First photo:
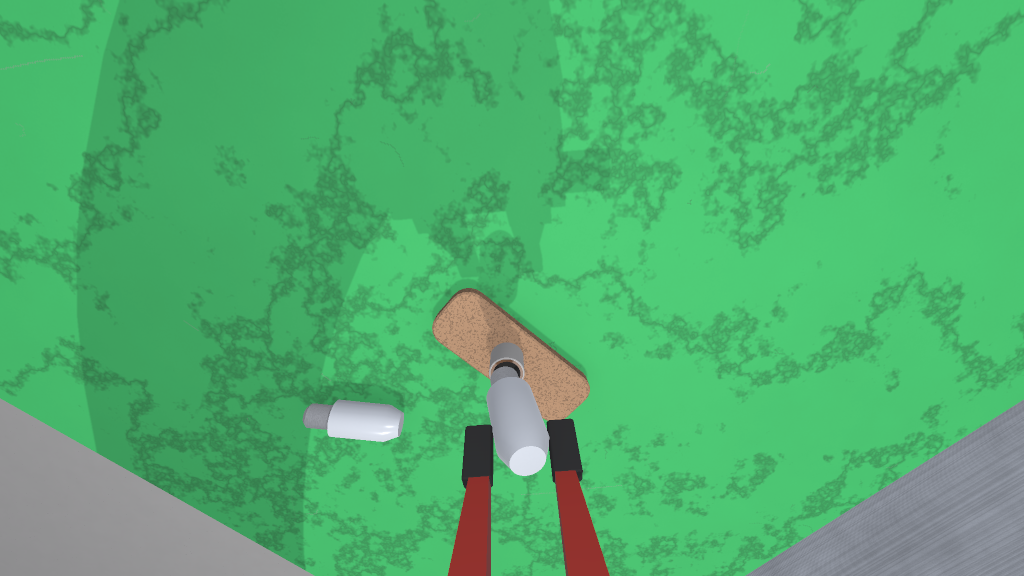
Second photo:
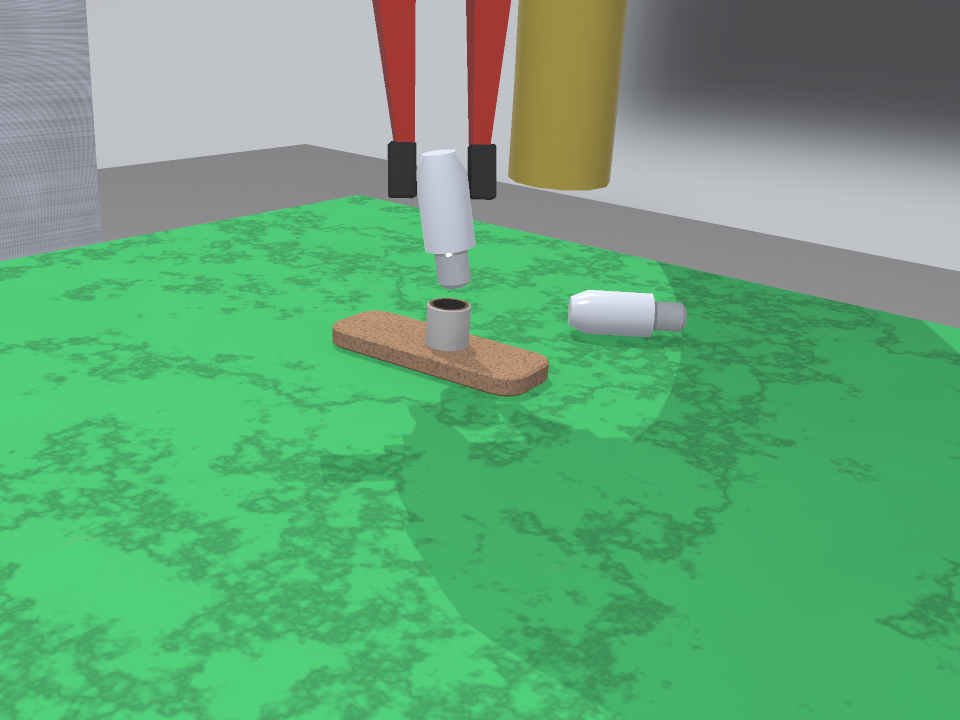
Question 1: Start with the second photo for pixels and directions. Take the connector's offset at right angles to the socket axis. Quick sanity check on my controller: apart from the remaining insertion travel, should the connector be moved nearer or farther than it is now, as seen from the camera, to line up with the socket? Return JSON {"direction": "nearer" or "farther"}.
{"direction": "farther"}

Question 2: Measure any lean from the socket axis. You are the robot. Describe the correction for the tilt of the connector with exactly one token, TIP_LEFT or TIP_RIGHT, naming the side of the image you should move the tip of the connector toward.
TIP_LEFT

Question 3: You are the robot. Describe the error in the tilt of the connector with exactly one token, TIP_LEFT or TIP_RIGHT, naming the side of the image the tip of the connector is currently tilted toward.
TIP_RIGHT

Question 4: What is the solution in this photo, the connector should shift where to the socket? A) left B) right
A
